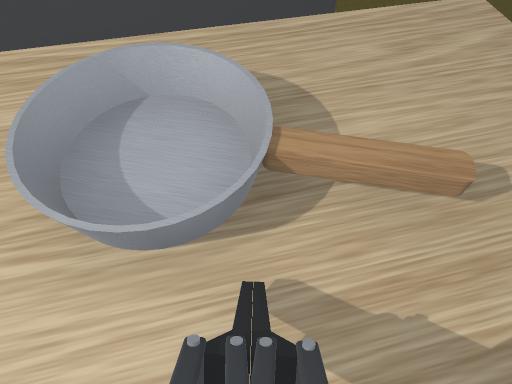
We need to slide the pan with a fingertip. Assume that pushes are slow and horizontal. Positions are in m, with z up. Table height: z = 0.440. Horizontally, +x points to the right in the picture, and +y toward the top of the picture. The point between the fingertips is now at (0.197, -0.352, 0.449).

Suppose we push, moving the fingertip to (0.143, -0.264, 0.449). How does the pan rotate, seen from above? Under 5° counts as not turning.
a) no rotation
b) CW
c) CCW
a

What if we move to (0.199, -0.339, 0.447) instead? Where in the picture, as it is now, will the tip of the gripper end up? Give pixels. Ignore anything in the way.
(256, 269)
